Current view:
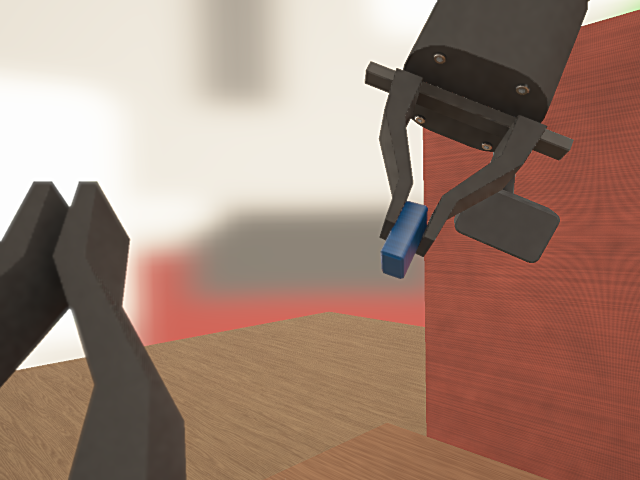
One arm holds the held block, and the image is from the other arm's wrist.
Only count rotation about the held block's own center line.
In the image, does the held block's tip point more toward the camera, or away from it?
Toward
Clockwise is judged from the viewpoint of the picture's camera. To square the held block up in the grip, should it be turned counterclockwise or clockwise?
Clockwise
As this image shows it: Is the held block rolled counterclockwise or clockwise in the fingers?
Counterclockwise
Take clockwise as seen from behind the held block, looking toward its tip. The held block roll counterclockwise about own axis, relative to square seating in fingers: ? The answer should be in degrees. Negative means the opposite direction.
-14
